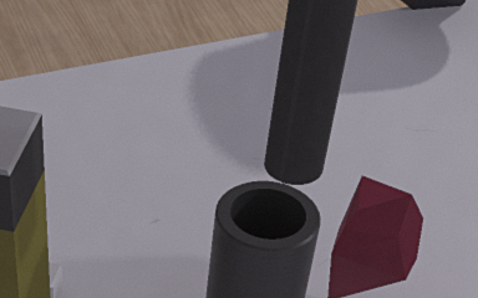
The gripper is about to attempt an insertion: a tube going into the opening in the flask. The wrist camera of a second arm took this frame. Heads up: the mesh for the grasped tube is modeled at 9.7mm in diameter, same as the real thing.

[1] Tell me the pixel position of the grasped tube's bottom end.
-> (293, 165)

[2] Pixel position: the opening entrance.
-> (268, 213)

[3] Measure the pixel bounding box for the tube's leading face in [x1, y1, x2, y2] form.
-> [264, 147, 323, 185]

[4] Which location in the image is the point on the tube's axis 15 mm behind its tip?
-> (307, 89)

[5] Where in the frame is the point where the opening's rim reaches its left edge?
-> (230, 207)

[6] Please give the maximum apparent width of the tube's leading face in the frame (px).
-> 60

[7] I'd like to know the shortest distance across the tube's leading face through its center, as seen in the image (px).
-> 37

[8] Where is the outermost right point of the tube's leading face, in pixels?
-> (323, 170)

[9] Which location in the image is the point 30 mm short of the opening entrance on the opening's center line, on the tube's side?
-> (291, 69)

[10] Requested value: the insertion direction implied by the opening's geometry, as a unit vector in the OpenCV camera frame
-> [-0.01, 0.67, 0.74]

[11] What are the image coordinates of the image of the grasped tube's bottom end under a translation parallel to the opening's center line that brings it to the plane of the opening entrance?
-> (282, 228)

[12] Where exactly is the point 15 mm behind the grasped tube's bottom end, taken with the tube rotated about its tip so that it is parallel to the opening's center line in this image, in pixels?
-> (307, 89)

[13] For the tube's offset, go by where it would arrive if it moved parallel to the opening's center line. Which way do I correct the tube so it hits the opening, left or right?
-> left

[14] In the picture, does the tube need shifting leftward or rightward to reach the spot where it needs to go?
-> It needs shifting leftward.

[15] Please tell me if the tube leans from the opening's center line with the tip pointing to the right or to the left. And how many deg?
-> 0°

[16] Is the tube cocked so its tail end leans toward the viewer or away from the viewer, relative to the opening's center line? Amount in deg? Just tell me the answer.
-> 0°

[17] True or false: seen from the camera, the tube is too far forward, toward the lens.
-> True
